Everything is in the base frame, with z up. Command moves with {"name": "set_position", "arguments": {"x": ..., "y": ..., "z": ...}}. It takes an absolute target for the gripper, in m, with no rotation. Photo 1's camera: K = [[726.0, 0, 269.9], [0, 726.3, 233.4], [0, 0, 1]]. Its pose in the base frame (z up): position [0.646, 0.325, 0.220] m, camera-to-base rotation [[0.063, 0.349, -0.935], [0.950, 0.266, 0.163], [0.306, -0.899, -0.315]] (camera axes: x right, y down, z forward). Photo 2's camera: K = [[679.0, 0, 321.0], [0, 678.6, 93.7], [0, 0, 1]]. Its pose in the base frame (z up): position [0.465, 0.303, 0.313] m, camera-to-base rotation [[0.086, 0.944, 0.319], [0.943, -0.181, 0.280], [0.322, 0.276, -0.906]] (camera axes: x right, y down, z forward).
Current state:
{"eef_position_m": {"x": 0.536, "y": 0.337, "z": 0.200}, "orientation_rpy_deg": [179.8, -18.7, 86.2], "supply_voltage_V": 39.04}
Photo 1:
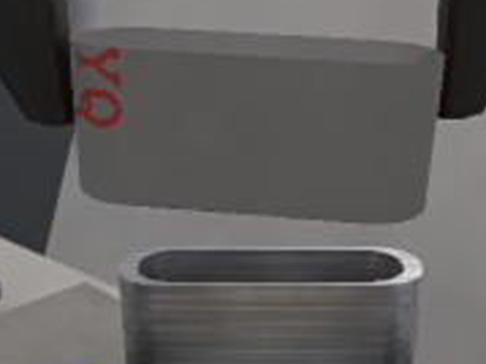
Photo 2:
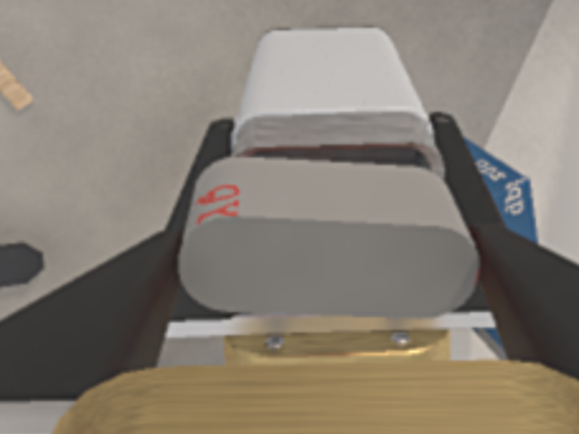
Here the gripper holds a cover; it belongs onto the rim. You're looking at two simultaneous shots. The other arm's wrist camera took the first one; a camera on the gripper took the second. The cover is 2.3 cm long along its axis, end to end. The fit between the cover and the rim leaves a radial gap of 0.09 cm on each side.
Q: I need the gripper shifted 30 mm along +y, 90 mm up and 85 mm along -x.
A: {"name": "set_position", "arguments": {"x": 0.451, "y": 0.367, "z": 0.290}}

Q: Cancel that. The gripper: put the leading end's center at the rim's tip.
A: {"name": "set_position", "arguments": {"x": 0.536, "y": 0.344, "z": 0.189}}
